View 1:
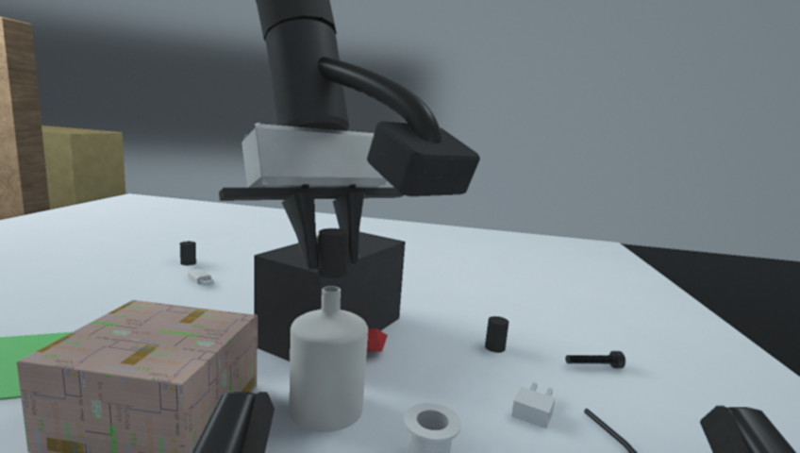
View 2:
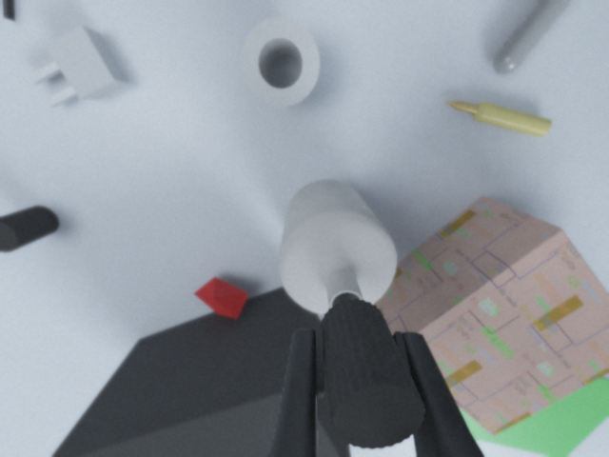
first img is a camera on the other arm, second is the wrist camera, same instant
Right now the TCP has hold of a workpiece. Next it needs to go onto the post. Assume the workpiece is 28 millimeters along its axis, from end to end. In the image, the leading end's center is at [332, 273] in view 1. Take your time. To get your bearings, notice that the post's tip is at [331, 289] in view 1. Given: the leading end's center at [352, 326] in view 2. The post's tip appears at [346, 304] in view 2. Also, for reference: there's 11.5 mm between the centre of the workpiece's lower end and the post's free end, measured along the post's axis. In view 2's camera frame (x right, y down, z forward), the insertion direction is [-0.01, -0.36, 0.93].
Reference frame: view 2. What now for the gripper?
Shift the workpiece 1 mm further from the camera. Then push it straight on.
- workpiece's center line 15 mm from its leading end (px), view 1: [333, 251]
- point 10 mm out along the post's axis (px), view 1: [332, 275]
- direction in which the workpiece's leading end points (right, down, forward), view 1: [-0.05, 0.97, 0.24]
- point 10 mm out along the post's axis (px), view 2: [351, 324]
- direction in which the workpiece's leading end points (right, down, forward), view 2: [-0.03, -0.36, 0.93]
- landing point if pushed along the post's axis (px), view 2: [346, 302]
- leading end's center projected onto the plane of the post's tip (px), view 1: [332, 289]
